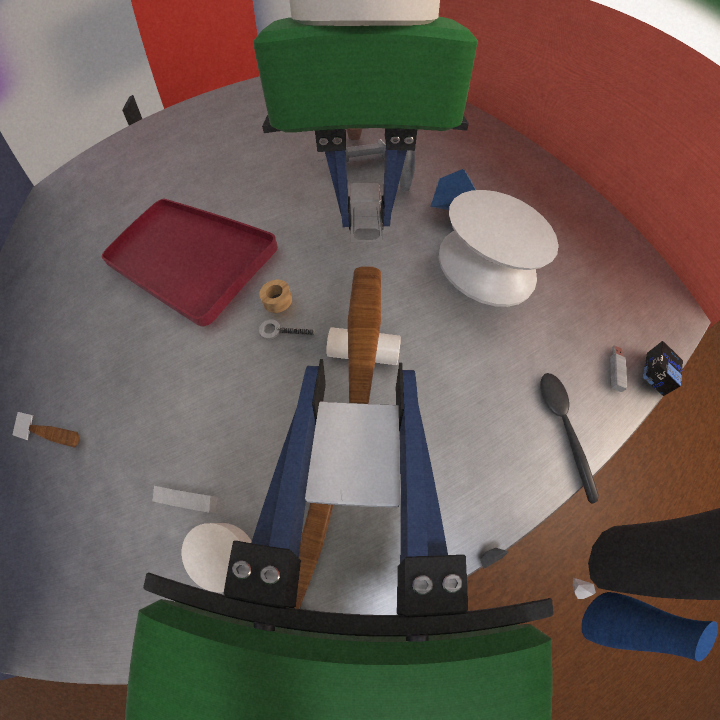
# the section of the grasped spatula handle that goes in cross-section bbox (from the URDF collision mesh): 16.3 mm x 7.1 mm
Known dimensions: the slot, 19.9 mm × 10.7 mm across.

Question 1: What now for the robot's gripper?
Tilt the grasped spatula handle's tail end 3° to the right and 12° further from the camera, pivoting on its leading end. Move the grasped spatula handle 11 mm further from the camera. Then slide it straight in.
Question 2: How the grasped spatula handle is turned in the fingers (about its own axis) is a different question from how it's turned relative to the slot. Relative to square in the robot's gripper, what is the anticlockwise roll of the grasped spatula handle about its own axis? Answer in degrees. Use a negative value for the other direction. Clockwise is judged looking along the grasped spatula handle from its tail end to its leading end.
0
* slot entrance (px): (366, 234)
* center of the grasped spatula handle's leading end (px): (367, 269)
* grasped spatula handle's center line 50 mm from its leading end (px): (364, 321)
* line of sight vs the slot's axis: 36°
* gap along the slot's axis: 52 mm
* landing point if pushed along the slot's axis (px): (365, 221)
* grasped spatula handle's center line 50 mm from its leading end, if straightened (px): (370, 335)
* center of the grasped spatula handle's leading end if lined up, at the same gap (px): (369, 282)
